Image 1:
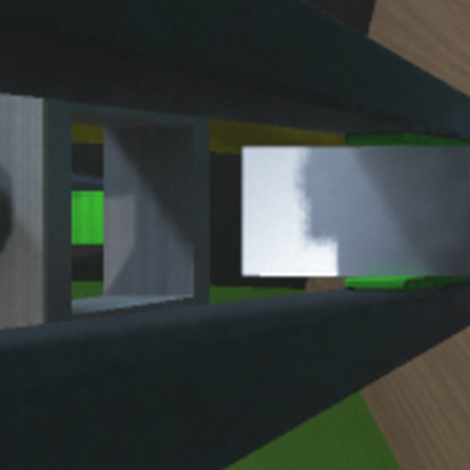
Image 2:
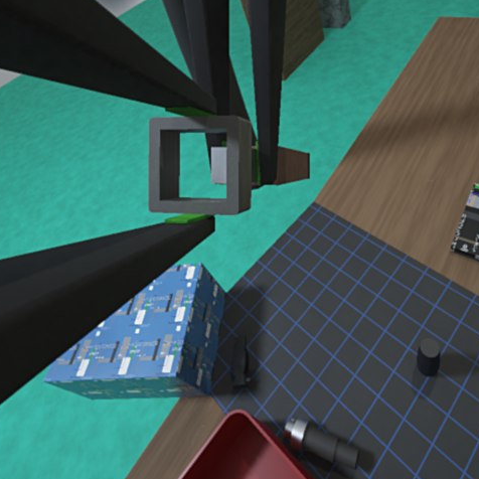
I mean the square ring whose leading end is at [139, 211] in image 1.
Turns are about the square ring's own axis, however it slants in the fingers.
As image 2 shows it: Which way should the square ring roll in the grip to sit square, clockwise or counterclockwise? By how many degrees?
0°
